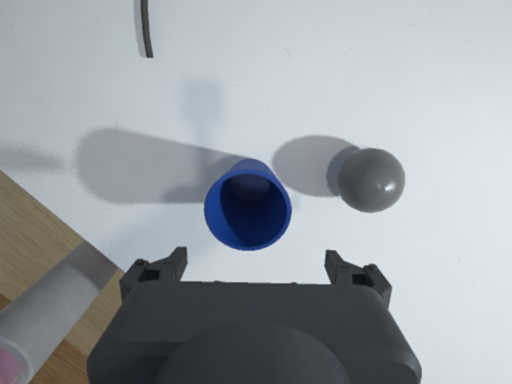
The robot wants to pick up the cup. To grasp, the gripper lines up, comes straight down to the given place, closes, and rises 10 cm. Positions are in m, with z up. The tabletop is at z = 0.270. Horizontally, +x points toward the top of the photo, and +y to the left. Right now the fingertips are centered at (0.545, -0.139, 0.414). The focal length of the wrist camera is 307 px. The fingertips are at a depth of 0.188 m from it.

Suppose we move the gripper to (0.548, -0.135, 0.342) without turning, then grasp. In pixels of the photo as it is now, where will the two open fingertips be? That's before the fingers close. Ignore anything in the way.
(202, 208) and (303, 210)

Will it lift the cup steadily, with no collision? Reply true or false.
true

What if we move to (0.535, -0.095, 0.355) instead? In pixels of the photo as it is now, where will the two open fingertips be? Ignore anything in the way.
(151, 229) and (255, 231)

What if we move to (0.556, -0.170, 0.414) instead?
(238, 239) and (378, 242)

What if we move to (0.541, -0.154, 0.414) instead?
(213, 262) and (350, 264)

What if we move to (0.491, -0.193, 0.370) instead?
(272, 287) and (377, 289)
